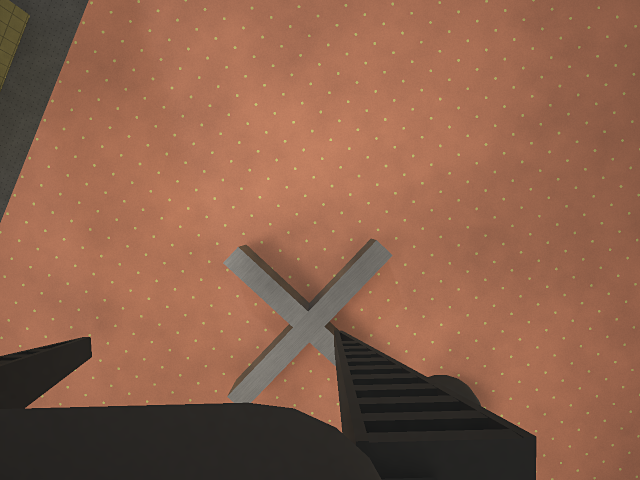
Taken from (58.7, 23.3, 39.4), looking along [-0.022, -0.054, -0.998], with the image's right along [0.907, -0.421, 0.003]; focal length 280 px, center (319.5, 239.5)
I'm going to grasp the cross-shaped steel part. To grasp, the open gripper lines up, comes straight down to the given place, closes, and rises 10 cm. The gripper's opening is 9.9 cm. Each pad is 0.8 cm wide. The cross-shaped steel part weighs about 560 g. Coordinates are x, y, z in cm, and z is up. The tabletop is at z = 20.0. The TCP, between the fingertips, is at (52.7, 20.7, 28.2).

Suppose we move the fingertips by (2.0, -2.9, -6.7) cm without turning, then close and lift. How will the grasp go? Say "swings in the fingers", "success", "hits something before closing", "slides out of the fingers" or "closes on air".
success

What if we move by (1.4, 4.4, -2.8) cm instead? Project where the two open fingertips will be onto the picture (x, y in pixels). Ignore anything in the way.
(120, 232) and (319, 227)

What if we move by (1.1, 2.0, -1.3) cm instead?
(115, 284) and (335, 279)

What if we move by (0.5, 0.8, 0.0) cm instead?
(92, 323) and (336, 317)
